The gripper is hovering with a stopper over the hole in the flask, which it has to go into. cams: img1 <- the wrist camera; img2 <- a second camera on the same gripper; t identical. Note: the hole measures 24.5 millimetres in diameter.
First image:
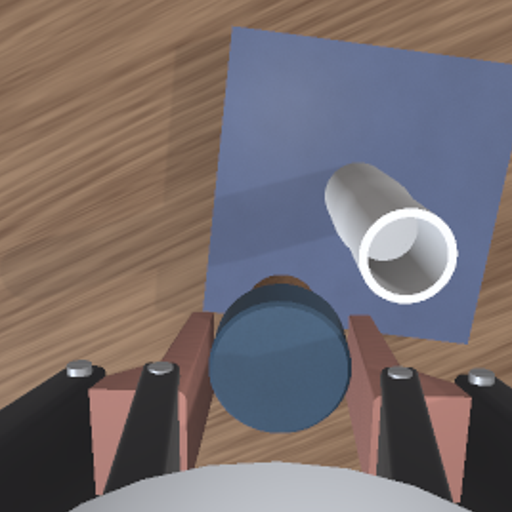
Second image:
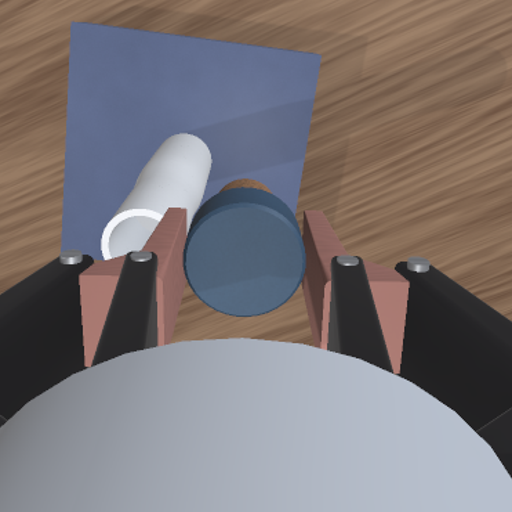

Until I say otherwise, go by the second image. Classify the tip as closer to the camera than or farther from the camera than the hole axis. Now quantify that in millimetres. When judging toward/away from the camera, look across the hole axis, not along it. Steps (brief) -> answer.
The second image: tip at (245, 209), hole at (141, 247)
The first image: tip at (281, 309), hole at (407, 256)
Let g be the gap along the axis, d the offset away from the second image's camera, and s the offset to the right in the second image
s ≈ 32.4 mm
In the second image it looks -27.5 mm out along the axis: 0.42 g + 0.89 d - 0.17 s = -27.5
In the first image it looks -11.2 mm out along the axis: 0.3 g - 0.52 d - 0.8 s = -11.2
Solving: g = 3.4 mm, d = -26.3 mm
Final answer: Closer, 26.3 mm
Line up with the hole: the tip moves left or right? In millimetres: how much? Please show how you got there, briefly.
Tip at (245, 209), hole at (141, 247)
Gap along the axis ≈ 3.2 mm
Pushed straight in, it lands at (245, 206)
Its miss has a component of 88.7 px right
Scale that way ≈ 2.73 px/mm
Offset = 88.7 / 2.73 = 32.5 mm
Final answer: Left, 32.5 mm
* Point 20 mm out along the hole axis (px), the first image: (421, 273)
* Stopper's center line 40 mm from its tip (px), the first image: (280, 360)
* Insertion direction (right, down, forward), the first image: [0.01, -0.27, 0.96]
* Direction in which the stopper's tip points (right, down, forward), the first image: [0.01, -0.27, 0.96]
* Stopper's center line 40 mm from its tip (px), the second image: (244, 253)
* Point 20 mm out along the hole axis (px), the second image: (130, 270)
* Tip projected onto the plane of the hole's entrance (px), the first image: (281, 306)
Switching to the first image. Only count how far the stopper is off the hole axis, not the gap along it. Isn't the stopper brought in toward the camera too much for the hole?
No
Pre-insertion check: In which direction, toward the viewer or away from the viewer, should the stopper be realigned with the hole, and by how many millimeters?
Toward the viewer, 2.5 mm
